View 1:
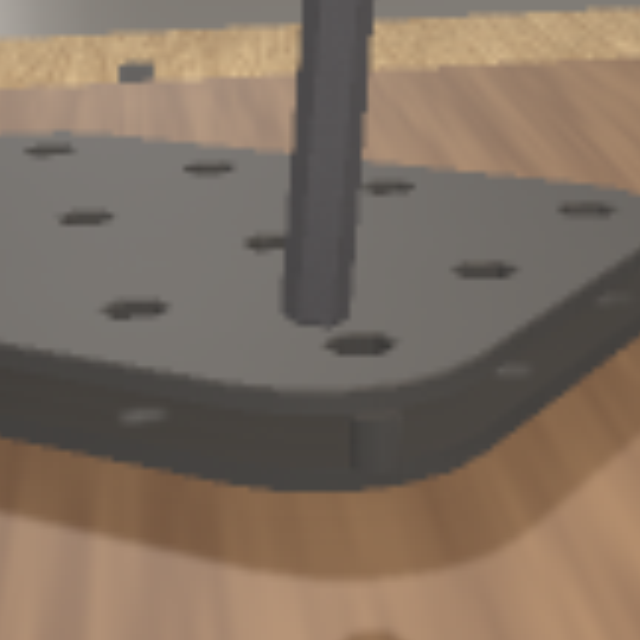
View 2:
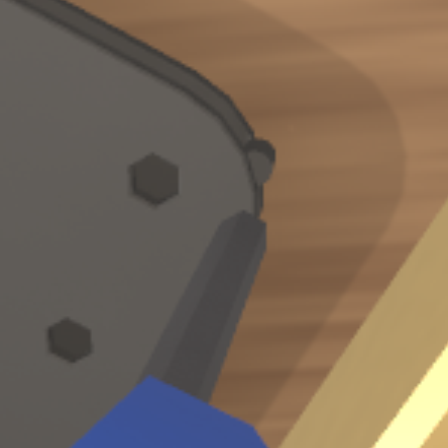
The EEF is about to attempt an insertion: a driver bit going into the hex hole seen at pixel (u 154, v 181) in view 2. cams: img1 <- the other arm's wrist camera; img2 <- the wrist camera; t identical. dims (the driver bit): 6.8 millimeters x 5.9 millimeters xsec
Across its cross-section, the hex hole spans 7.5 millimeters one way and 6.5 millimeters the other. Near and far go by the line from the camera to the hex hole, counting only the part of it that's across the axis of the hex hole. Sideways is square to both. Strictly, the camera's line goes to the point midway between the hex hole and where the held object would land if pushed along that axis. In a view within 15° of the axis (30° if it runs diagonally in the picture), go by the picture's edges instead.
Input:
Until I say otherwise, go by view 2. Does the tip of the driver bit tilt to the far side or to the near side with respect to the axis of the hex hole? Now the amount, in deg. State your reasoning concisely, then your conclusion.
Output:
If it were straight, the driver bit would be seen about 24° from end-on
It's seen about 19° from end-on
Its back end leans 24 - 19 = 5° to the near side, so its tip points to the far side
Answer: far side, 5 degrees

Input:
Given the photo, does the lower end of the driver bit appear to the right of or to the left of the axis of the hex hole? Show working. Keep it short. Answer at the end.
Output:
Tip at (244, 234), hex hole at (154, 181)
Gap along the axis ≈ 7.0 mm
Pushed straight in, it lands at (250, 213)
Its miss has a component of 100.8 px right
Scale that way ≈ 7.38 px/mm
Offset = 100.8 / 7.38 = 13.7 mm
Answer: right

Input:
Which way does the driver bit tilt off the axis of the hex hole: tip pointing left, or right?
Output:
right
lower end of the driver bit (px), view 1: (314, 319)
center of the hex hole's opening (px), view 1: (360, 343)
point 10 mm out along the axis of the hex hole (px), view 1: (357, 252)
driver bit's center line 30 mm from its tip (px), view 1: (337, 17)
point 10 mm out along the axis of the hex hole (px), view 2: (139, 209)
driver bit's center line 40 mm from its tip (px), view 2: (189, 356)
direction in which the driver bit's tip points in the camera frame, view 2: [0.04, -0.41, 0.91]
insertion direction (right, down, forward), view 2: [0.02, -0.50, 0.86]
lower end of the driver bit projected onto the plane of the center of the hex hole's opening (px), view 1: (317, 386)
